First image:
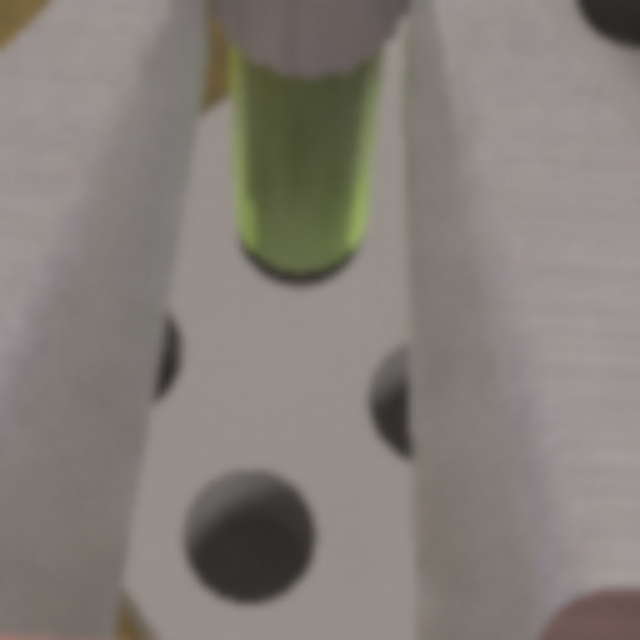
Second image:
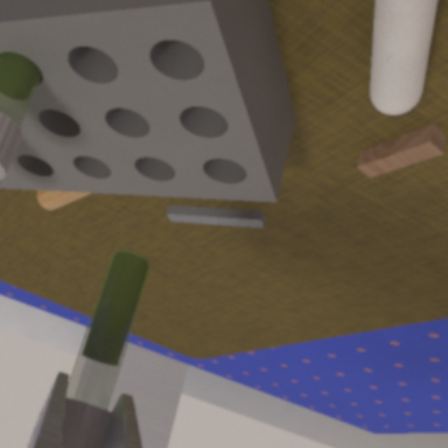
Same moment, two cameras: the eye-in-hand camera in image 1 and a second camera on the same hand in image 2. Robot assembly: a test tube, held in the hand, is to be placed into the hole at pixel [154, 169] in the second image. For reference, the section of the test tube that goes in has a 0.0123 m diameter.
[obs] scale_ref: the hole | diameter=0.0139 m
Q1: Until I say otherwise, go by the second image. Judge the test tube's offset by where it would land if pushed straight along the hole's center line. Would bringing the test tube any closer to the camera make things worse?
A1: Yes
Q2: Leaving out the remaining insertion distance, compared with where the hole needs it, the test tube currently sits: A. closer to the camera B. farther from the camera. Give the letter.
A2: A
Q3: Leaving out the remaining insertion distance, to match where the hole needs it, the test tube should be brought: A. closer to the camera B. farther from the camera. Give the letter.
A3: B
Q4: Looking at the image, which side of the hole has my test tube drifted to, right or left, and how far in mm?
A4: Right, 2 mm
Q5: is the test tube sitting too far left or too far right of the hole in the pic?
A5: too far right
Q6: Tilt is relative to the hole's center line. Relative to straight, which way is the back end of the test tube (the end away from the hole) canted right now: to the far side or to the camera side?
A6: Far side
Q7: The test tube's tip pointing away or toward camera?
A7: toward
